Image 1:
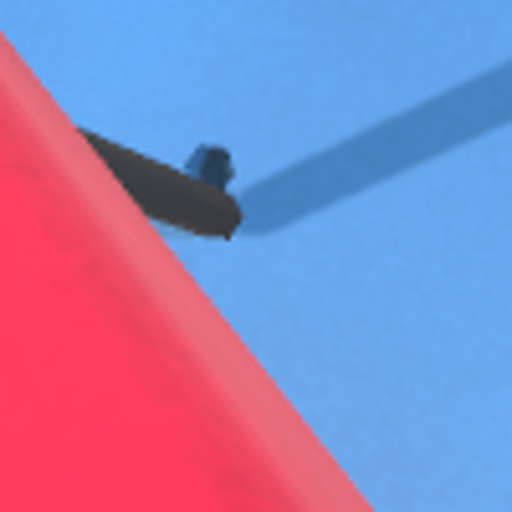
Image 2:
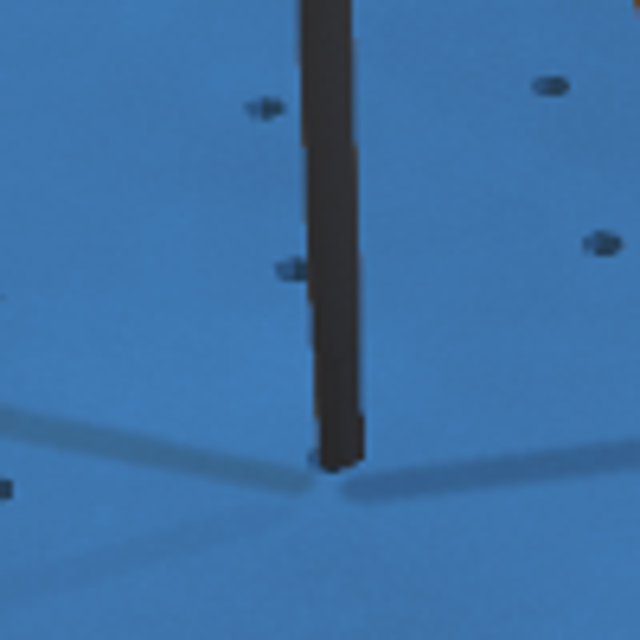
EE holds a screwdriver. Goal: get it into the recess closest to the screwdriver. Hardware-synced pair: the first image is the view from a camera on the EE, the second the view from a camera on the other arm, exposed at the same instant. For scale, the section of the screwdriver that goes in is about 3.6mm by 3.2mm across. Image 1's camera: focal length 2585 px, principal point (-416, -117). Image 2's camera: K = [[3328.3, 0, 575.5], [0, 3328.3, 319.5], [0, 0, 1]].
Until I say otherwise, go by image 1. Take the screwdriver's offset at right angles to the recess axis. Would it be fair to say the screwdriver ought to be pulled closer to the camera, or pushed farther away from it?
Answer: pushed

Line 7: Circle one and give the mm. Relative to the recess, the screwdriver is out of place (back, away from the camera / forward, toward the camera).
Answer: Forward, toward the camera, 3 mm

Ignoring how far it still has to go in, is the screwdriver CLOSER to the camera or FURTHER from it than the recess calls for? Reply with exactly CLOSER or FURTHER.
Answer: CLOSER

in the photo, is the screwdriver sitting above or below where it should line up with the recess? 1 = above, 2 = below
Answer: 2
